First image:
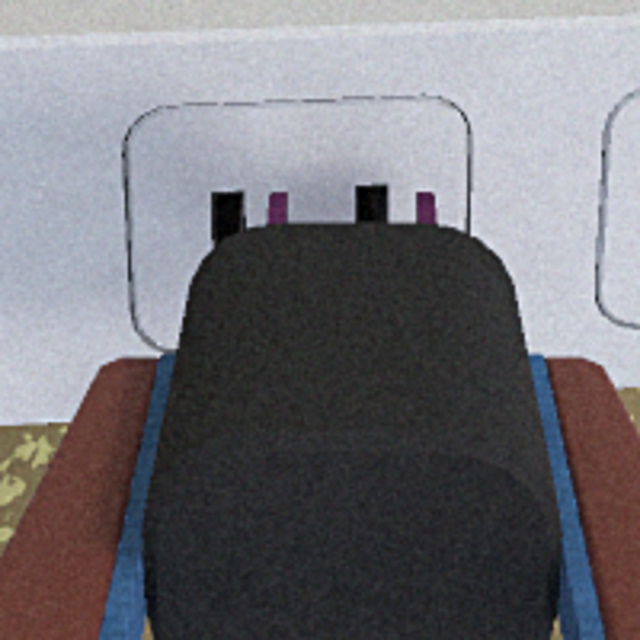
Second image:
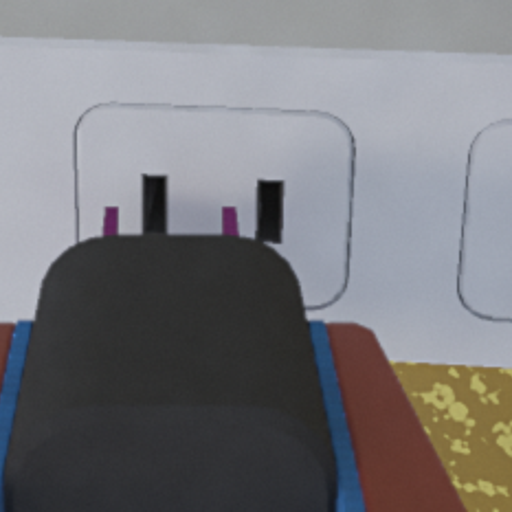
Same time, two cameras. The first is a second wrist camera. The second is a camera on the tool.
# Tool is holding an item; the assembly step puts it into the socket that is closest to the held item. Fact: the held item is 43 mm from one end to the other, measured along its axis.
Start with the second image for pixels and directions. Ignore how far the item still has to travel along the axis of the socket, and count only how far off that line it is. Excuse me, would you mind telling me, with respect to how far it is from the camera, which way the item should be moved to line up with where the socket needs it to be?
Nearer the camera
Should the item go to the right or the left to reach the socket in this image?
The right
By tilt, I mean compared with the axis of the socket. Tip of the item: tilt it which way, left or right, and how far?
6° to the right
